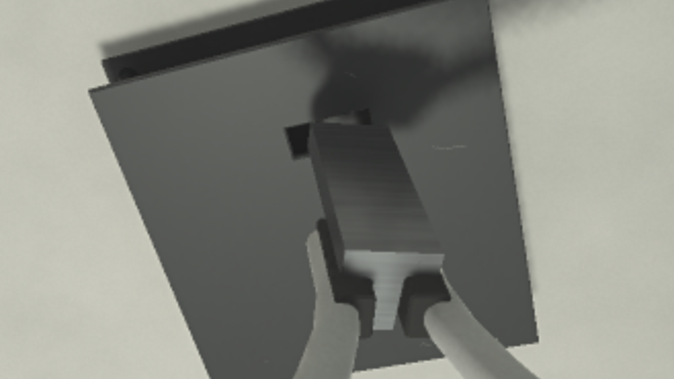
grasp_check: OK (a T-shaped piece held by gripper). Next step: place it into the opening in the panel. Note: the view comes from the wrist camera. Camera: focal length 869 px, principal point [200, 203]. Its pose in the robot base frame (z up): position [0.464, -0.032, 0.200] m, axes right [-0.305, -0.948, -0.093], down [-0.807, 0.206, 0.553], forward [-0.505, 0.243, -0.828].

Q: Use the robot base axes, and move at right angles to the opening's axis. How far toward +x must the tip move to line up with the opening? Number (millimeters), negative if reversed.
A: -3.4
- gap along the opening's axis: 8.0 mm
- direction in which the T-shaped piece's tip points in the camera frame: [-0.01, -0.53, 0.85]
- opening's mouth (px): [335, 155]

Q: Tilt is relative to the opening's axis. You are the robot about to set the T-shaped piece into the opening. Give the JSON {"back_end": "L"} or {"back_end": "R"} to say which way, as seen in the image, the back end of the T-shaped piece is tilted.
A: {"back_end": "R"}

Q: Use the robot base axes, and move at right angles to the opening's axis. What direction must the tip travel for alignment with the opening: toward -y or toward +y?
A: +y

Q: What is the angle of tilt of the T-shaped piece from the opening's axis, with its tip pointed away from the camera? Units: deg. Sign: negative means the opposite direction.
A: 1

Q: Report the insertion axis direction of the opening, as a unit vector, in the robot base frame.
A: [0.00, 0.00, -1.00]

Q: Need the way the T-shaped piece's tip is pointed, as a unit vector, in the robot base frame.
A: [0.00, 0.11, -0.99]
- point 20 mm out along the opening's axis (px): [339, 201]
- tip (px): [343, 158]

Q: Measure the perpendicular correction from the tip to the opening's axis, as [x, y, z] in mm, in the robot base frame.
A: [-3.4, 2.3, 0.0]

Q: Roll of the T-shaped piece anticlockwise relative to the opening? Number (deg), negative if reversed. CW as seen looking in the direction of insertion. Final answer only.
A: -21

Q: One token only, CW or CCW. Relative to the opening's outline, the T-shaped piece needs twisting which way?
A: CCW

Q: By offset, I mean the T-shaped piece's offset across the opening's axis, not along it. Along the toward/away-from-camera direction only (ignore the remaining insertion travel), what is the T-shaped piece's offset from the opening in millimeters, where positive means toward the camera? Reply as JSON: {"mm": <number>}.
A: {"mm": 3.7}

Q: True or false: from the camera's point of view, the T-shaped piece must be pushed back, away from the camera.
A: True
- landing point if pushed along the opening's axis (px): [342, 140]
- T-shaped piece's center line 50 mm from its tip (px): [386, 291]
